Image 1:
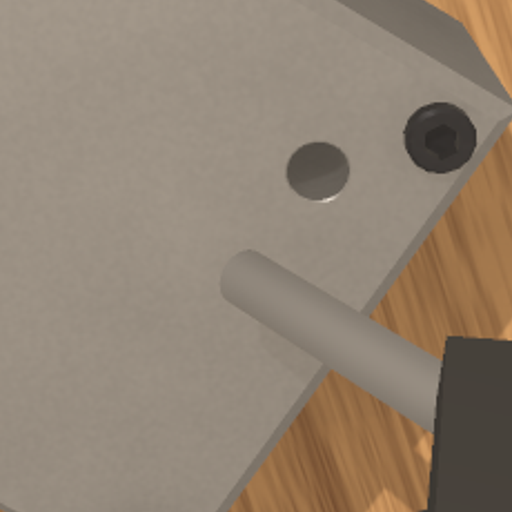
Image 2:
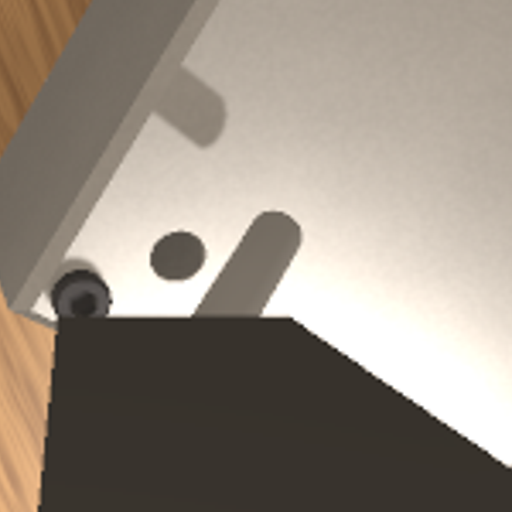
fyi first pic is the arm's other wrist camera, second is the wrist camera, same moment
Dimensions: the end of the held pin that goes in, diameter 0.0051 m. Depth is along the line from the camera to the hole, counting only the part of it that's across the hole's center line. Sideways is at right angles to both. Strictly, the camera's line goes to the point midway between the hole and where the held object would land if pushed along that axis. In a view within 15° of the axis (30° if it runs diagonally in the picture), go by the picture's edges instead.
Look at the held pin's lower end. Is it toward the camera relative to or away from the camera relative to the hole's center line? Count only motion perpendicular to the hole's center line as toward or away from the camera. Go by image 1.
Away
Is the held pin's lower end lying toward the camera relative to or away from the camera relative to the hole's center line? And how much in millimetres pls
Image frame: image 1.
Away, 4.5 mm
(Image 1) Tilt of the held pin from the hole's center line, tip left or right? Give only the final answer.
Left
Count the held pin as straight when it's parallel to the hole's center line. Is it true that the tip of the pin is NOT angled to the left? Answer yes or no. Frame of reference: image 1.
no
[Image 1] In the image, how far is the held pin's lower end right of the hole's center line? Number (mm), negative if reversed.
-8.8
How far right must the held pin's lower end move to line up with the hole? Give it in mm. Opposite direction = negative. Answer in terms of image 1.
8.8
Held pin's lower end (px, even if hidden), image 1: (239, 274)
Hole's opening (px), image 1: (318, 172)
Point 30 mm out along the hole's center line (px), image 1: (359, 321)
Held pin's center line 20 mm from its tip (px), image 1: (390, 368)
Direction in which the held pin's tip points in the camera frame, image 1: [-0.53, -0.26, 0.81]
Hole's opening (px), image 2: (178, 256)
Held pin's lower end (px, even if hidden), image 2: (277, 231)
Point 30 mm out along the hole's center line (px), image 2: (275, 403)
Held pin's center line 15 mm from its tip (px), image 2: (238, 295)
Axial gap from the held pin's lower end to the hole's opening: 8.7 mm
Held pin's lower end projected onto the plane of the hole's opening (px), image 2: (248, 198)
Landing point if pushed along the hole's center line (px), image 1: (234, 234)
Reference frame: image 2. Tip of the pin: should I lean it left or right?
Left.
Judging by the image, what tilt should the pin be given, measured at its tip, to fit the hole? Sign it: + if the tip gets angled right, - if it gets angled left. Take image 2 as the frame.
-26.9°
